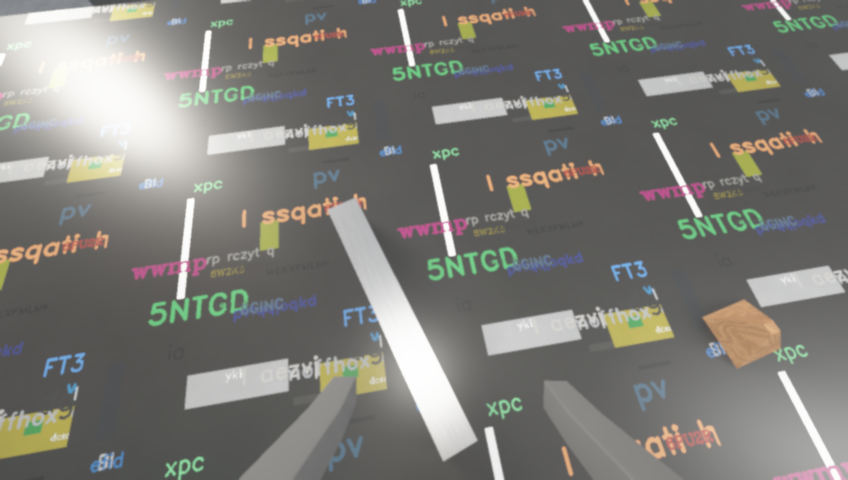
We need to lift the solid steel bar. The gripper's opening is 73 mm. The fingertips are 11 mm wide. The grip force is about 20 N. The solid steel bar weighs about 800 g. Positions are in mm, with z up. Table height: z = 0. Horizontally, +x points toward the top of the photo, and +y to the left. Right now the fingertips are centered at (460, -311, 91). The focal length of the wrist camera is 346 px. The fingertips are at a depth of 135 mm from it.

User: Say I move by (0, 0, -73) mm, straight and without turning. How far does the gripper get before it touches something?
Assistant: All the way

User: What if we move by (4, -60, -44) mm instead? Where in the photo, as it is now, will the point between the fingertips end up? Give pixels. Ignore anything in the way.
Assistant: (561, 382)

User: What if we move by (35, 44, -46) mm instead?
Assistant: (363, 320)

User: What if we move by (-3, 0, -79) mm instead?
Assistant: (440, 394)

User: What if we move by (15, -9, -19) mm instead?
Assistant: (465, 355)
